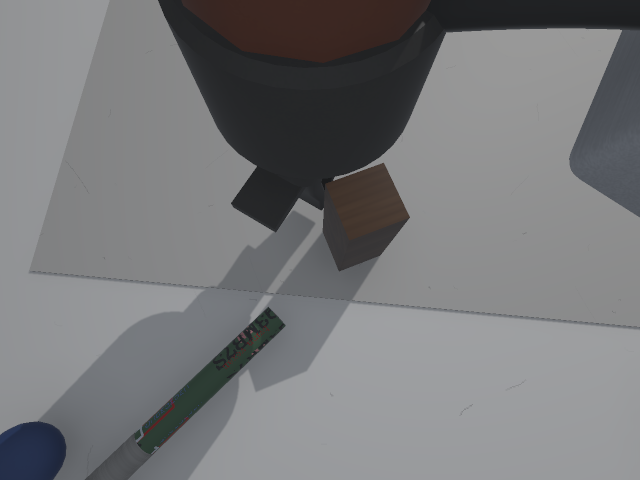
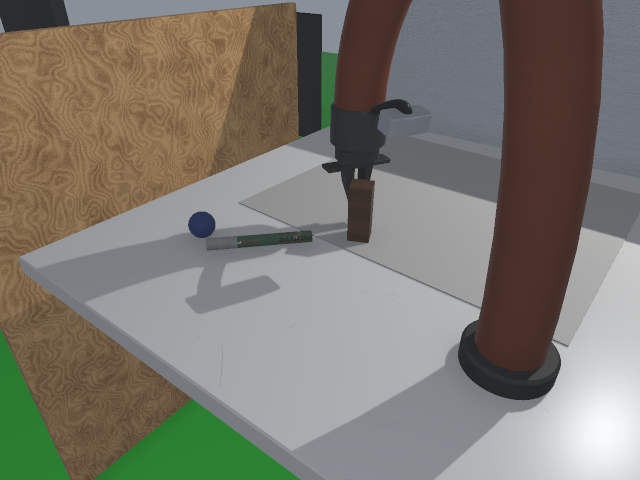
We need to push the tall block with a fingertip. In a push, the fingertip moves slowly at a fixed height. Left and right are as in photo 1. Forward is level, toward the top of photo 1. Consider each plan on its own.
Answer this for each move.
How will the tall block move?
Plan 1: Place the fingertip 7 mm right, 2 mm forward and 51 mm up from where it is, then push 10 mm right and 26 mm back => It starts to tip over.
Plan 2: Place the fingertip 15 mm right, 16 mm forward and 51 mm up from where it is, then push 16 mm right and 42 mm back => It starts to tip over.
